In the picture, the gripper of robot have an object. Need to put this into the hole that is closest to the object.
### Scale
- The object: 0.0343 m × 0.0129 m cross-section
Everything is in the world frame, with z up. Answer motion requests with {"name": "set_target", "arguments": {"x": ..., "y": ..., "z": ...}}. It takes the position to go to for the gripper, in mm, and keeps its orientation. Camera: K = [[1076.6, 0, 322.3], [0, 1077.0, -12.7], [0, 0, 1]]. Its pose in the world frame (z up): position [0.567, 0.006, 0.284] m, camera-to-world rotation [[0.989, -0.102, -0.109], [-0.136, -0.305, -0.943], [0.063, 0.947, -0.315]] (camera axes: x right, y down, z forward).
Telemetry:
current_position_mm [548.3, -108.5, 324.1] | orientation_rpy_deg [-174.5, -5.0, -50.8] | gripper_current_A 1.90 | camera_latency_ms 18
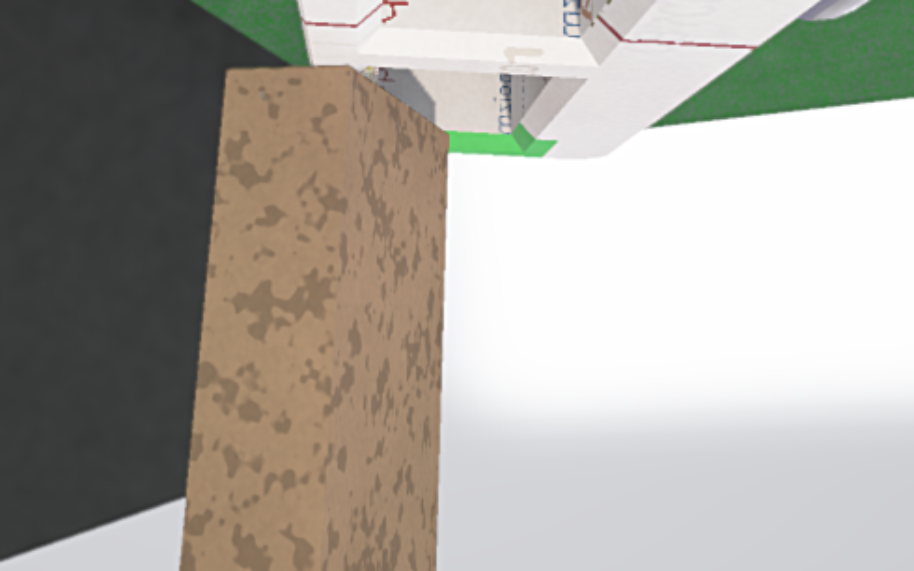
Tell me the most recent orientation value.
[-174.5, -5.0, -50.8]
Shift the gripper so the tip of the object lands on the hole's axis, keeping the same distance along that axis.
{"name": "set_target", "arguments": {"x": 559.5, "y": -113.9, "z": 325.6}}
